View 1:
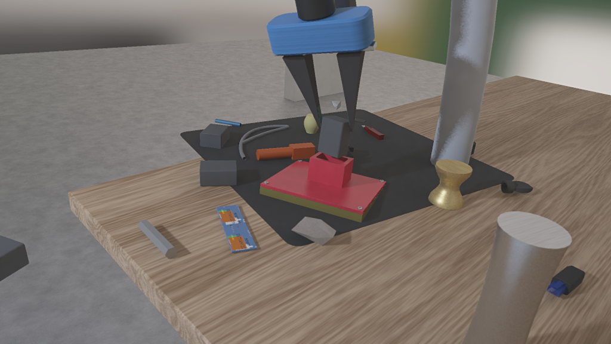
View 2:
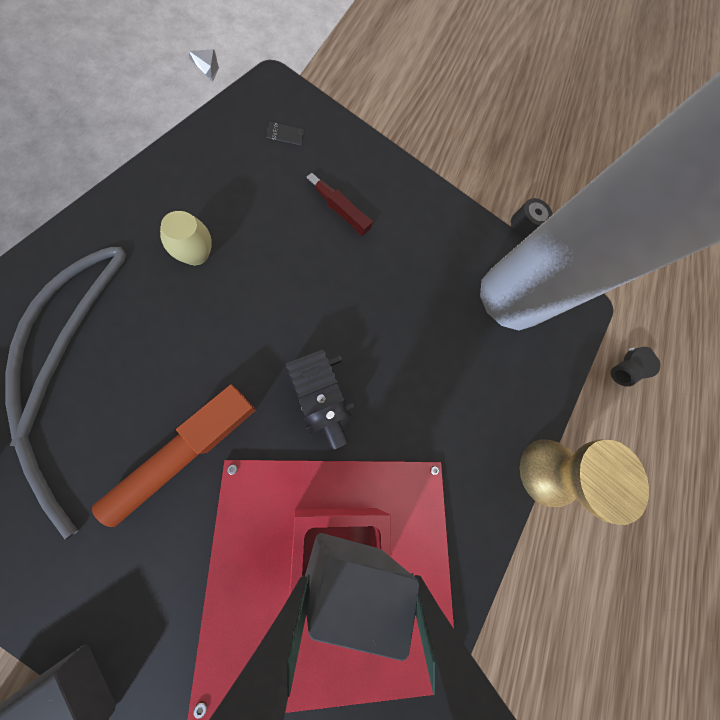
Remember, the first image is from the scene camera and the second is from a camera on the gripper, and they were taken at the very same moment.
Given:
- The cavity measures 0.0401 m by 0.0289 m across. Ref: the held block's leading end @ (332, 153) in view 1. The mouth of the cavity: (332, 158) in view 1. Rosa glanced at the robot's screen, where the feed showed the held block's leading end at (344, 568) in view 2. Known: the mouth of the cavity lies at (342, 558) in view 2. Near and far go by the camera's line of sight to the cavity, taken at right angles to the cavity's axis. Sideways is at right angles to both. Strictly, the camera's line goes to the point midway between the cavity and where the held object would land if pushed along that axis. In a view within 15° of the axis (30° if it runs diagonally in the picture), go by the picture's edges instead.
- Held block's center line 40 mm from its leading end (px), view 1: (336, 125)
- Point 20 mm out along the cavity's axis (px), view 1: (334, 144)
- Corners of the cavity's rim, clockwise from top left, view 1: (315, 157), (322, 152), (349, 158), (342, 164)
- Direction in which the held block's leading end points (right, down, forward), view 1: [-0.13, 0.93, 0.35]
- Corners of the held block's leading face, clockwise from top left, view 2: (317, 533), (383, 550), (372, 605), (302, 588)
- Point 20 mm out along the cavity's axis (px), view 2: (348, 570)
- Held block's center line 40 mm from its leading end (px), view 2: (361, 598)
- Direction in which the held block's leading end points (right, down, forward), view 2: [-0.20, 0.34, 0.92]
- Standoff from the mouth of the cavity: 7.6 mm
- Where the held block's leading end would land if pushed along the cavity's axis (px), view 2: (342, 564)
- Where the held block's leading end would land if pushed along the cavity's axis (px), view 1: (331, 158)
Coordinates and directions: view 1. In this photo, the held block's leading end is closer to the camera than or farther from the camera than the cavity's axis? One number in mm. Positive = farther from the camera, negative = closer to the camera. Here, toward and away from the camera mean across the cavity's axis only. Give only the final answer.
-2.2
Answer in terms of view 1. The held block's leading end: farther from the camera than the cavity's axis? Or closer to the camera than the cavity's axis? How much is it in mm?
Closer, 2.2 mm
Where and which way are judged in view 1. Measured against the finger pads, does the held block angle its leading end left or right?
Left
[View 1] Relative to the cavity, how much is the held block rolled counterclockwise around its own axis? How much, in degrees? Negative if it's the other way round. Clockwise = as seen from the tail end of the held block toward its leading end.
-14.7
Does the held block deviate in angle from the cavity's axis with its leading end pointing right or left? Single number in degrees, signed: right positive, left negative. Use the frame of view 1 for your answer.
-1.1
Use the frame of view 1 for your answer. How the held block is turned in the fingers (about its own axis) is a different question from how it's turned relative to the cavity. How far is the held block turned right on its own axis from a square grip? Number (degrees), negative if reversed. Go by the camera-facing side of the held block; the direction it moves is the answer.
-15.5
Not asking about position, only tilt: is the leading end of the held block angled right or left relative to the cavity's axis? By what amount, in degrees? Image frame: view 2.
Left, 1.1°
